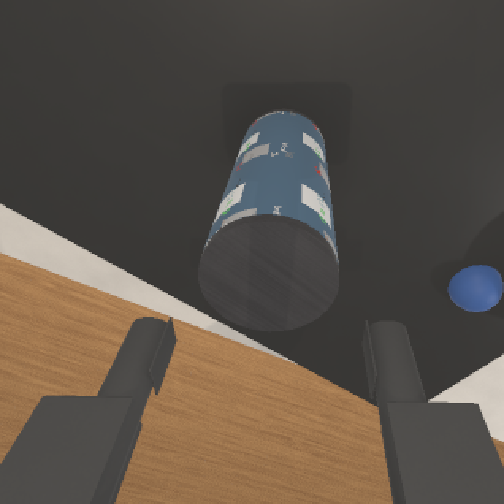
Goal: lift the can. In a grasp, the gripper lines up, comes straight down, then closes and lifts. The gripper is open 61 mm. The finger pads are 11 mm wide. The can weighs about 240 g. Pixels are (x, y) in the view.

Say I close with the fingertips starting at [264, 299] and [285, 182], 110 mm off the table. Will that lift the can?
Yes.
